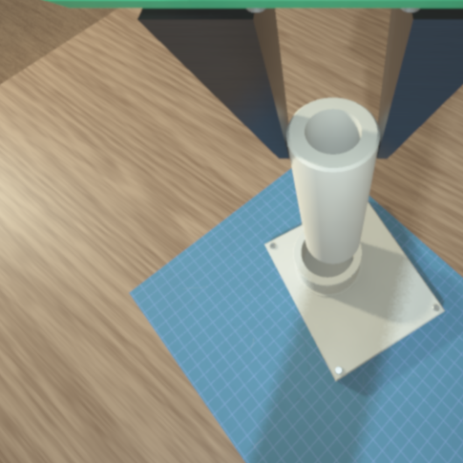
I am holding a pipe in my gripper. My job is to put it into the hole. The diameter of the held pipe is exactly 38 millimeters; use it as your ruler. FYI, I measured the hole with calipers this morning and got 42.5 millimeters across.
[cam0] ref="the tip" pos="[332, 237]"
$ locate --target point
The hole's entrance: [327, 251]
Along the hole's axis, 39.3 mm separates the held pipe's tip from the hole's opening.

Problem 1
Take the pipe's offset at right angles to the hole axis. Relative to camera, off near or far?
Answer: Near
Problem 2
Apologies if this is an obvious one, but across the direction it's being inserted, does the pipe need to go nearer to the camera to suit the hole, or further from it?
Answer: further
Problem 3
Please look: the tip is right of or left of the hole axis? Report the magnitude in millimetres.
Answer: 4.2 mm right
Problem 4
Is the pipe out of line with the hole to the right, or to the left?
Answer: right
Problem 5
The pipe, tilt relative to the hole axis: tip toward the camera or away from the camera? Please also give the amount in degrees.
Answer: 0°
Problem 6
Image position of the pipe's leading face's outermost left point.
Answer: [305, 238]
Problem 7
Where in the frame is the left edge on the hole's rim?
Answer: [301, 252]
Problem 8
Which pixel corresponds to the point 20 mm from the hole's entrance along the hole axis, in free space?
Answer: [327, 242]
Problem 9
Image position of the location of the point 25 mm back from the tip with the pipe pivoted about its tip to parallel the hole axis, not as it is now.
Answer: [332, 222]
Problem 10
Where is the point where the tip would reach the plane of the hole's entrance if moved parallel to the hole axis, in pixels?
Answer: [333, 255]
